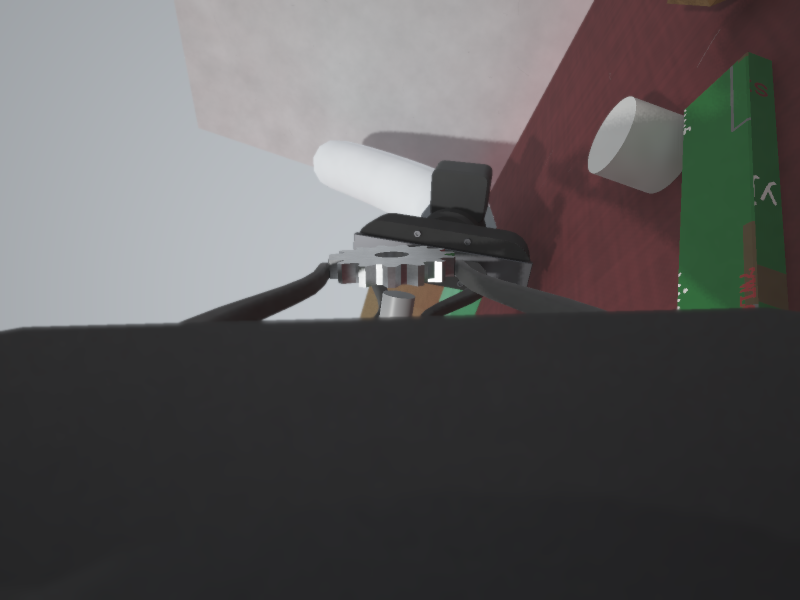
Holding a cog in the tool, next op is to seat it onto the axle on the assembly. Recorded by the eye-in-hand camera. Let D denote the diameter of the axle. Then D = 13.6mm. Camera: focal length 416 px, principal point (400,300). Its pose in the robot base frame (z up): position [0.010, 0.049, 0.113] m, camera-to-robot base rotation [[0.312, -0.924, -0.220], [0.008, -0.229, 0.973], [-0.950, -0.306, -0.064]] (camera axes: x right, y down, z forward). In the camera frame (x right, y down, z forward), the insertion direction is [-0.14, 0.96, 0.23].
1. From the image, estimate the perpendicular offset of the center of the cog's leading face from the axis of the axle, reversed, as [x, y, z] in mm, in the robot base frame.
[0.7, 1.5, -4.0]

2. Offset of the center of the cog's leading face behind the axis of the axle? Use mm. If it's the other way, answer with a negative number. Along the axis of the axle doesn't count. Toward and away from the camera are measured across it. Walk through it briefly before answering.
Leading end at (392,272), axle at (399,294)
Gap along the axis ≈ 8.8 mm
Pushed straight on, it lands at (389,293)
Its miss has a component of 0.8 px toward the viewer
Scale that way ≈ 0.53 px/mm
Offset = 0.8 / 0.53 = 1.5 mm
Answer: -1.5

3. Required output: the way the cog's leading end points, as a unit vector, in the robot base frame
[-0.94, 0.05, -0.33]

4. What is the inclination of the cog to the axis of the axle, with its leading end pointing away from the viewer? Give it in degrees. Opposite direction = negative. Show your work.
If it were straight, the cog would be seen about 80° from end-on
It's seen about 78° from end-on
Its back end leans 80 - 78 = 2° toward the viewer, so its leading end points away from the viewer
Answer: +2

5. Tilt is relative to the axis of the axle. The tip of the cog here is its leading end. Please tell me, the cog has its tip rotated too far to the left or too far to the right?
Too far to the right.

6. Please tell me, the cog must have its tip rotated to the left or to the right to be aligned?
To the left.

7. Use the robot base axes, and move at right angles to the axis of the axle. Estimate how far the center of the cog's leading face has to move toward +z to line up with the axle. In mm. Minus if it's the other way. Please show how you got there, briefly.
Move to the right ≈ 4.1 mm, along [0.17, -0.01, -0.99]
Move away from the viewer ≈ 1.5 mm, along [0.00, 1.00, -0.01]
z: 4.1 × -0.99 + 1.5 × -0.01 = -4.1 mm
Answer: -4.1

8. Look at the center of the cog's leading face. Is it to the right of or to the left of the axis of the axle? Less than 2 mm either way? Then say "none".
left

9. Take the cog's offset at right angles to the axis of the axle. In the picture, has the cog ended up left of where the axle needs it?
Yes

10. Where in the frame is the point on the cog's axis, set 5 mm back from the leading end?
(391,260)

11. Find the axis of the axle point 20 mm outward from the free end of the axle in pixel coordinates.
(406,246)

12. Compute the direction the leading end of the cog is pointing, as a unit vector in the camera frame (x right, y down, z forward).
[0.02, 0.96, 0.27]

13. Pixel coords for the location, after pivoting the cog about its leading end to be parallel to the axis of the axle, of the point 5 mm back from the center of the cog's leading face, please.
(393,260)

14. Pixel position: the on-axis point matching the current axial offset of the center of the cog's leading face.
(402,273)
